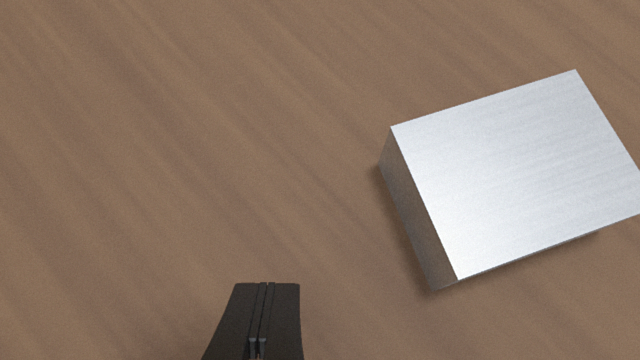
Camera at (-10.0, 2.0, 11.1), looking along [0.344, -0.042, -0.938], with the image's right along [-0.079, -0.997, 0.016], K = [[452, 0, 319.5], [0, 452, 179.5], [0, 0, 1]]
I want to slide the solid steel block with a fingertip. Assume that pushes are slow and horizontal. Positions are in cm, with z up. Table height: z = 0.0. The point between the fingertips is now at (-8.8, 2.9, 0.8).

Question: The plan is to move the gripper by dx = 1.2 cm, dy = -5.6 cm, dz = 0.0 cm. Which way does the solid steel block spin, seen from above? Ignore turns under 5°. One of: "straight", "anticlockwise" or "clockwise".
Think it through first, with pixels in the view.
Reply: The push goes from (268, 290) to (505, 220).
In the view, it goes mostly right.
The center of mass is at (502, 181). Projected to the push's height, it's at (498, 185).
The push's line passes below the center of mass.
Pushing right, below the center of mass, turns it counterclockwise.
Answer: anticlockwise

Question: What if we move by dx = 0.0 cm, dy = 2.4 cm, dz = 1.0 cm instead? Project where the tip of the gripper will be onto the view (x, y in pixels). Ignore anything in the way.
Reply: (139, 293)

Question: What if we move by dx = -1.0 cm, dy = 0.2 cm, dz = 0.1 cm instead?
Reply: (261, 337)

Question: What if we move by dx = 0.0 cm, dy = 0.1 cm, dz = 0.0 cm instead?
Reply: (263, 290)

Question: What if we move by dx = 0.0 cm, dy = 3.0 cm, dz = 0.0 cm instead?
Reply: (130, 300)

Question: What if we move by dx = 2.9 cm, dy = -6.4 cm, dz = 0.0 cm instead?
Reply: (521, 153)
